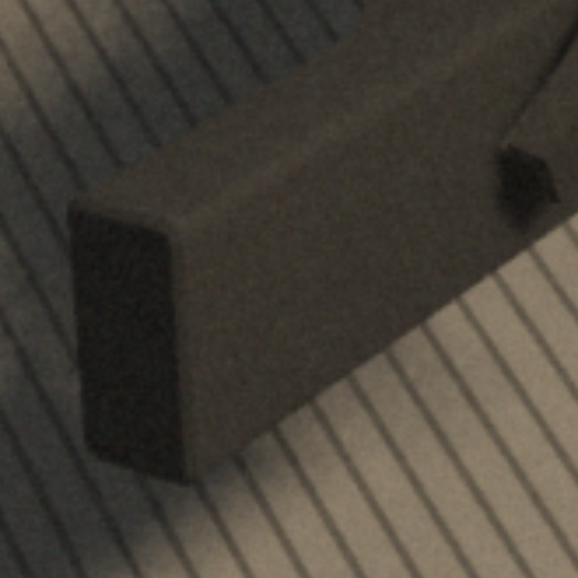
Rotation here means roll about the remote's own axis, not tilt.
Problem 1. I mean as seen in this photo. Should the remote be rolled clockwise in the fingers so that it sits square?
yes
